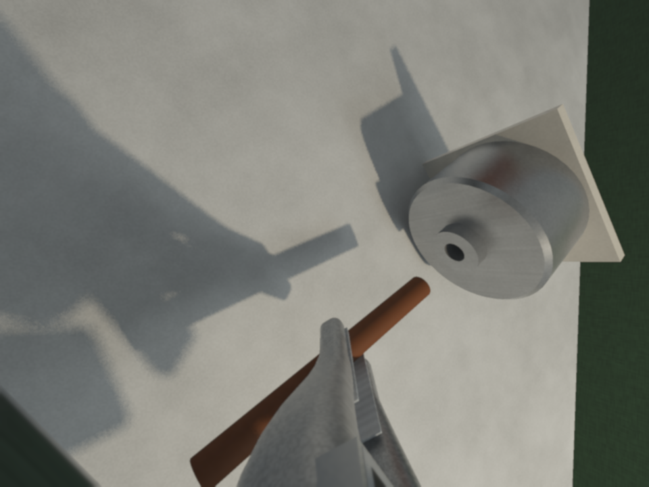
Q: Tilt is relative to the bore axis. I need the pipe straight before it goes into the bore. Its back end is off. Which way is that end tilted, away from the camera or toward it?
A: Toward the camera.

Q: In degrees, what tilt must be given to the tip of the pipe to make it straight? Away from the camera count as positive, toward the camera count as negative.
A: -9°

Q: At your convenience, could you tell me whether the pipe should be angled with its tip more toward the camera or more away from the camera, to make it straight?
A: Toward
